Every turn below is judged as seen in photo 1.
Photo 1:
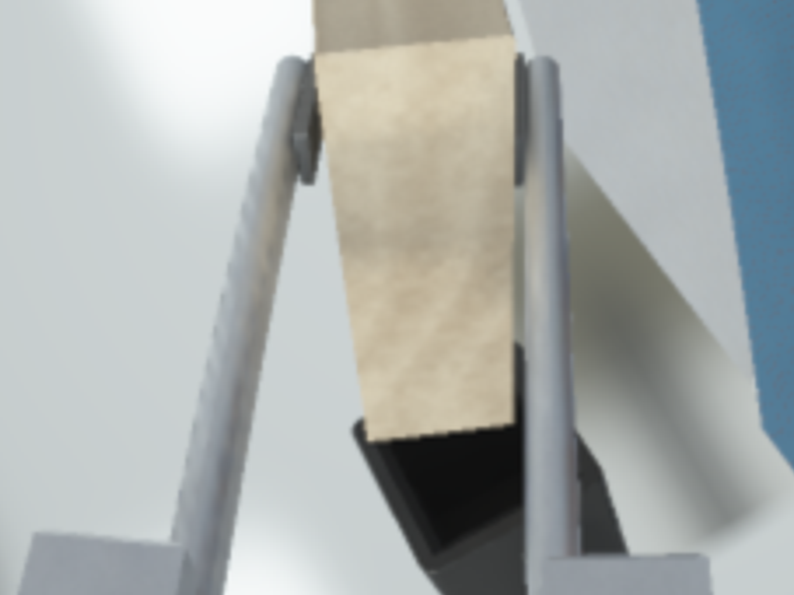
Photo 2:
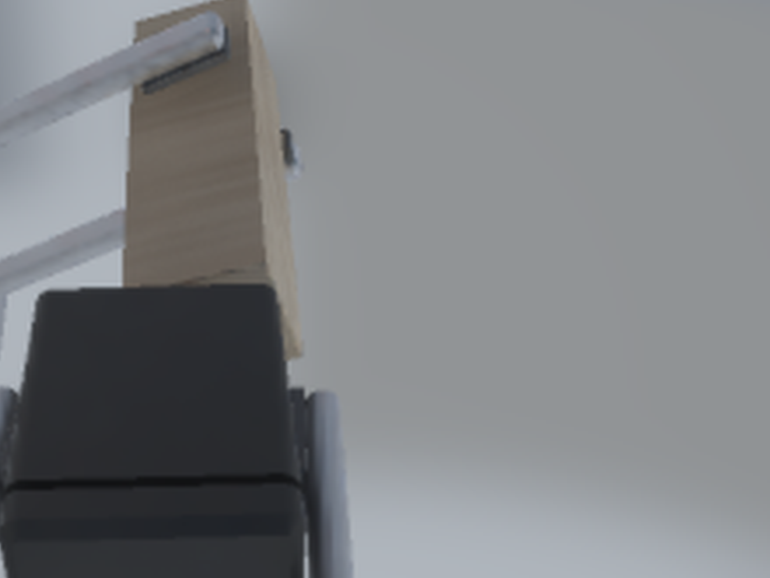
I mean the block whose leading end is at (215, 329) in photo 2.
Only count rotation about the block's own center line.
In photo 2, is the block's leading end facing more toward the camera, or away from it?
Toward
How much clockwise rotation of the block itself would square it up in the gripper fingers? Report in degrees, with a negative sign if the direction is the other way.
10
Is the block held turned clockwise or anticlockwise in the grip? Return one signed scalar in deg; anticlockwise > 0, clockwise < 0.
10
